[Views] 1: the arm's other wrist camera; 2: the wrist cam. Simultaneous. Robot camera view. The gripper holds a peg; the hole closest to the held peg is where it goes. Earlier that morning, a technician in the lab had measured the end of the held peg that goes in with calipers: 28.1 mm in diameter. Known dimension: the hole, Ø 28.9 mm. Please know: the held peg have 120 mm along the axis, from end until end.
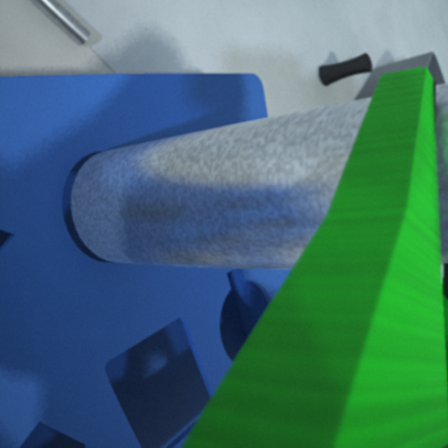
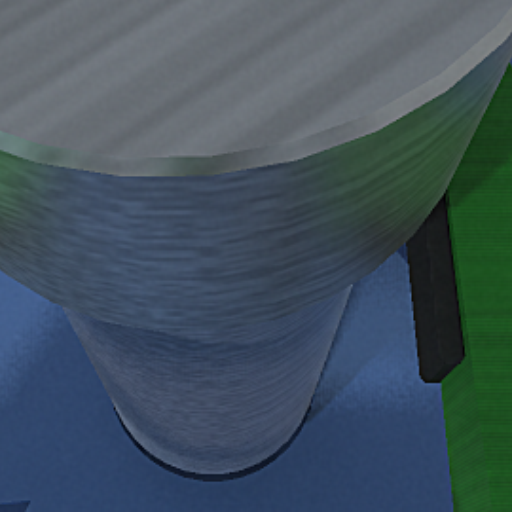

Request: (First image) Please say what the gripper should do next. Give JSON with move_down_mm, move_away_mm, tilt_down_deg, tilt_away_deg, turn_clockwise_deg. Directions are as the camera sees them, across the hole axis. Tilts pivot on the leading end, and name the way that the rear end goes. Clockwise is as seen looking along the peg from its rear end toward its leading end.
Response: {"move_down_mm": 0.0, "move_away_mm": 0.1, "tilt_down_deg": 1, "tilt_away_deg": 2, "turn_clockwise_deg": 0}
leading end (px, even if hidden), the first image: (112, 206)
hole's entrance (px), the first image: (107, 206)
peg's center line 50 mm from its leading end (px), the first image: (255, 195)
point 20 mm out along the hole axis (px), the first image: (153, 204)
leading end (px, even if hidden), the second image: (211, 363)
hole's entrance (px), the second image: (212, 366)
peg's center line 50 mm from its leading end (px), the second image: (204, 256)
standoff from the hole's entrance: 3 mm
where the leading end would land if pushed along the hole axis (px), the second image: (211, 366)
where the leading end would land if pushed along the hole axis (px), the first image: (107, 206)
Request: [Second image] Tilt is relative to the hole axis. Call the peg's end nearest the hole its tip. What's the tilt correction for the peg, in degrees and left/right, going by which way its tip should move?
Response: 2° left
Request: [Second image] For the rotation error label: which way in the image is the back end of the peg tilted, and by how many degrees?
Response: Left, 2°
